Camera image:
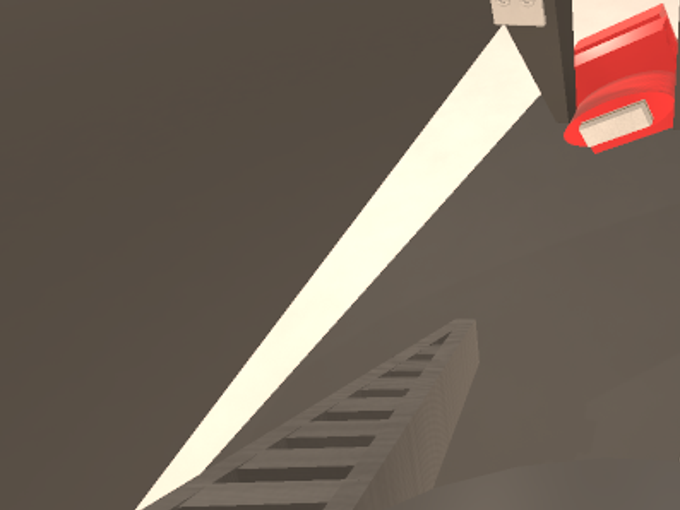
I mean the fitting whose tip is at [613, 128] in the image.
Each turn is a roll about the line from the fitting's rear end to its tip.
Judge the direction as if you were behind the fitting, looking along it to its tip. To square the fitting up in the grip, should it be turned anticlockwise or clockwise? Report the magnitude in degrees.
Anticlockwise, 24°
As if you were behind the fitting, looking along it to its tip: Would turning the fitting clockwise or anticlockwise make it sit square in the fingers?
Anticlockwise
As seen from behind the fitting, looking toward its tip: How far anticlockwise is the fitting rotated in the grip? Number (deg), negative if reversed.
-24
